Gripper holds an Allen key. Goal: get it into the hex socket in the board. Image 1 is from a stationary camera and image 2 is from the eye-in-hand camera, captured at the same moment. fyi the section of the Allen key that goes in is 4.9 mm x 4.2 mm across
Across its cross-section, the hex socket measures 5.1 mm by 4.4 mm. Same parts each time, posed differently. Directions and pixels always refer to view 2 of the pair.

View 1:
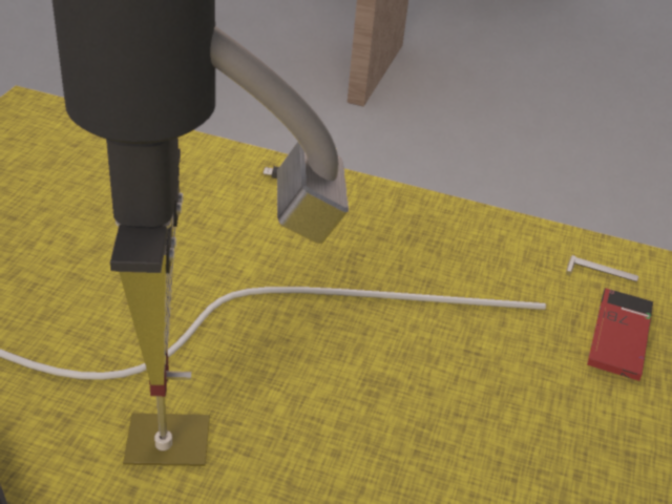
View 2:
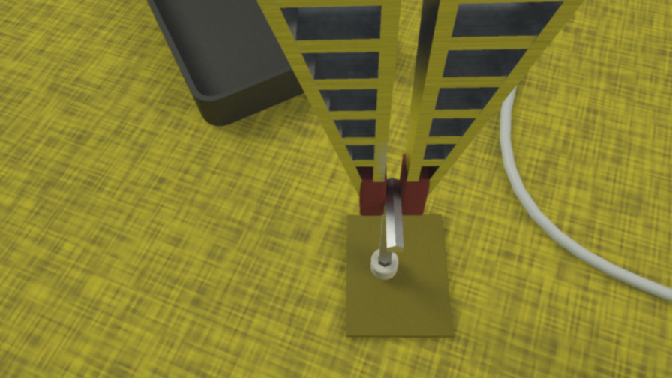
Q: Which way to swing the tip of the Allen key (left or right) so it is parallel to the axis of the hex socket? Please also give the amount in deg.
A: 0°
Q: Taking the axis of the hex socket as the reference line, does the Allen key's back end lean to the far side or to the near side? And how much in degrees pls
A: 0°
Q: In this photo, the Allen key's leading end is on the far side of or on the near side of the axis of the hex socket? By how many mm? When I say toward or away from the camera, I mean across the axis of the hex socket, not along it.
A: 0.0 mm
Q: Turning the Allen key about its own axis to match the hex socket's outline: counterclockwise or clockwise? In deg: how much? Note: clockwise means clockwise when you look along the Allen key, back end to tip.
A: 0°
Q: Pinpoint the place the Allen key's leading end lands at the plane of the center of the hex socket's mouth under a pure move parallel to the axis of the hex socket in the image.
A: (384, 260)

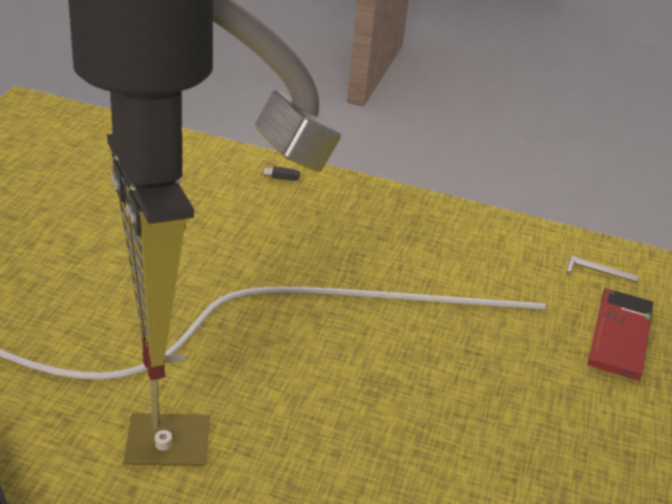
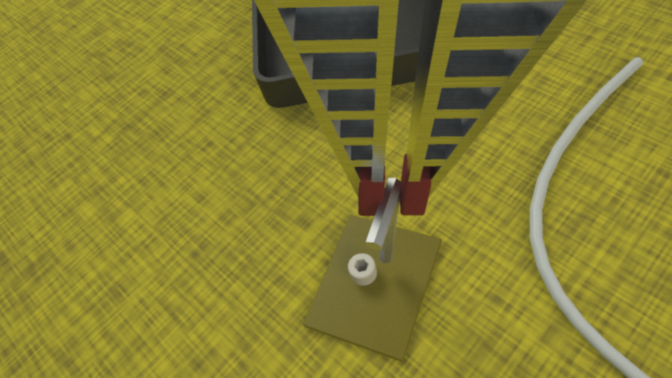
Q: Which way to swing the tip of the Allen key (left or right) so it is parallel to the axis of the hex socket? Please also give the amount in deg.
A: Right, 7°
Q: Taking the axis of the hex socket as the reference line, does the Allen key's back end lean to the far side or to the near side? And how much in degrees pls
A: Near side, 5°
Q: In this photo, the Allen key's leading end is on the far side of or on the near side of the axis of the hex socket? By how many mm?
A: Far side, 0.2 mm
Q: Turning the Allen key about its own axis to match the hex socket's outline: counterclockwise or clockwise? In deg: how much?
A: Clockwise, 2°
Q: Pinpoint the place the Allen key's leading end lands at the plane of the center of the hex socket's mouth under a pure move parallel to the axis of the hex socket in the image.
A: (385, 258)

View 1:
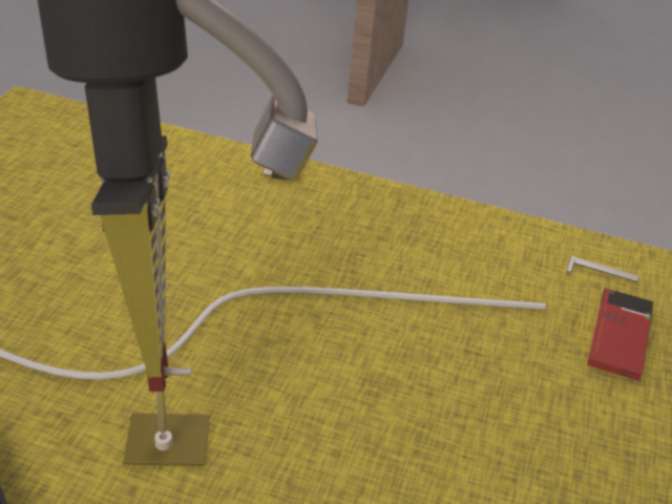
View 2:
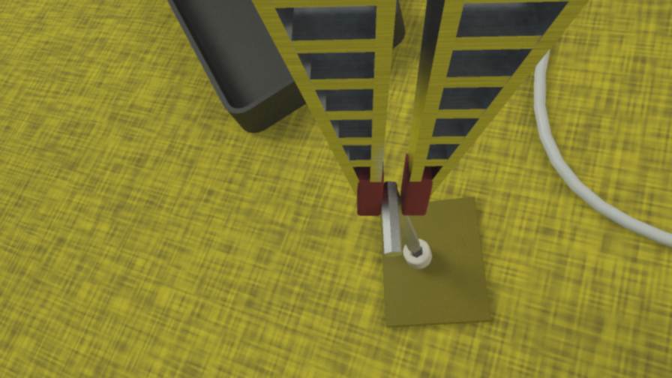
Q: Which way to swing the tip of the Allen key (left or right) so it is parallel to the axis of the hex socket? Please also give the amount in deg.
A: 0°
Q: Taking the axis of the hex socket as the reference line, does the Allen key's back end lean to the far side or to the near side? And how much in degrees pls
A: 0°
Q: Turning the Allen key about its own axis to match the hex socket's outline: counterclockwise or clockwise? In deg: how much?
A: 0°
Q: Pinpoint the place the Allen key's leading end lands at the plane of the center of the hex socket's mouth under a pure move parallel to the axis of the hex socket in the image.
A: (416, 251)

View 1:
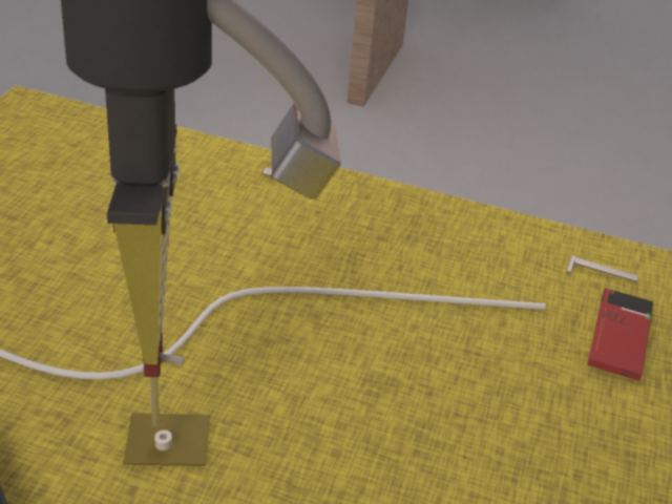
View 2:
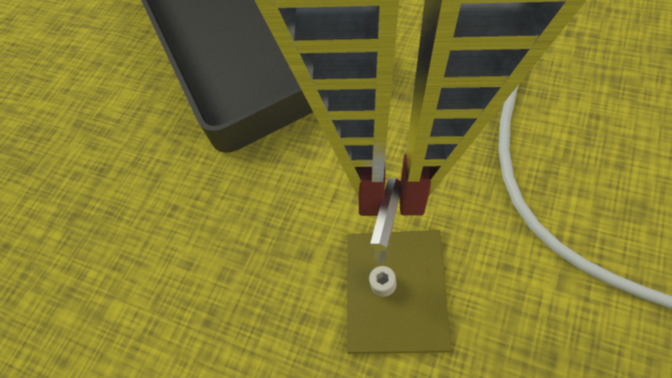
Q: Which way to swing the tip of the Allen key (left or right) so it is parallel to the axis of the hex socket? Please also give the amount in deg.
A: Right, 8°
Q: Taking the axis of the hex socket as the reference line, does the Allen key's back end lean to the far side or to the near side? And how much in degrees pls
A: Near side, 1°
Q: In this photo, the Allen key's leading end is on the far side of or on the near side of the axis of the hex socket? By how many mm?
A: Far side, 3.8 mm
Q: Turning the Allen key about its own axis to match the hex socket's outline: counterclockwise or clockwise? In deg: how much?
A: Counterclockwise, 15°
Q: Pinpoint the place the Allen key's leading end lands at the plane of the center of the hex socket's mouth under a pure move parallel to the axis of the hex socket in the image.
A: (381, 268)

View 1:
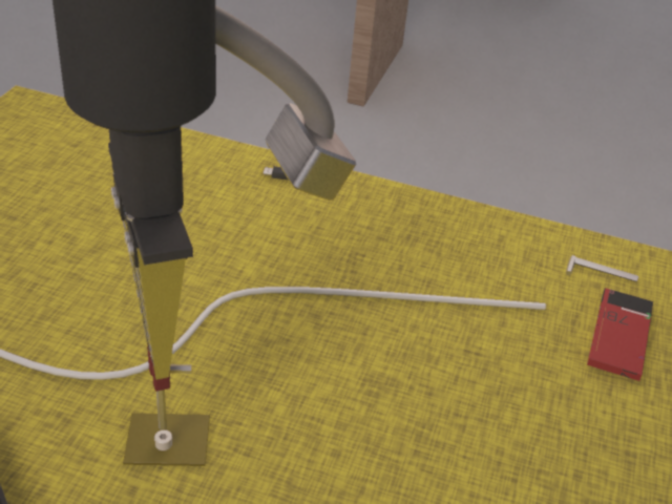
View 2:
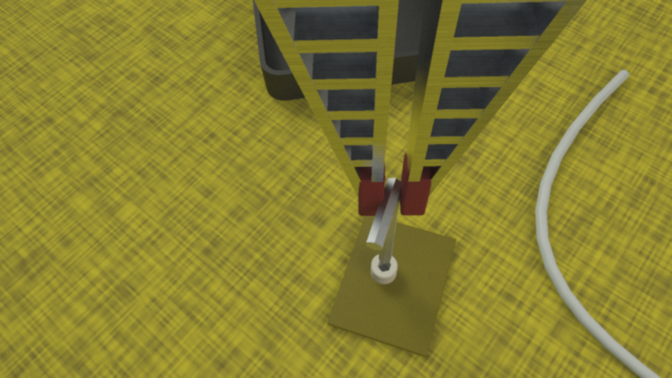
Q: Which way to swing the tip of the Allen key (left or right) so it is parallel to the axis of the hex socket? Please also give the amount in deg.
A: 0°
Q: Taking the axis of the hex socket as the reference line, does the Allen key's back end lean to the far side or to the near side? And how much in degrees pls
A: 0°
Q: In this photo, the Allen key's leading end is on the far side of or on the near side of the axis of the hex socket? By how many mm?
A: Near side, 0.1 mm
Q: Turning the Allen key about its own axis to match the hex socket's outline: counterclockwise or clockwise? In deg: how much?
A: 0°
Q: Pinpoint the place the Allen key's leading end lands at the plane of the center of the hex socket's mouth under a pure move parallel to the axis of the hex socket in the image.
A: (384, 265)
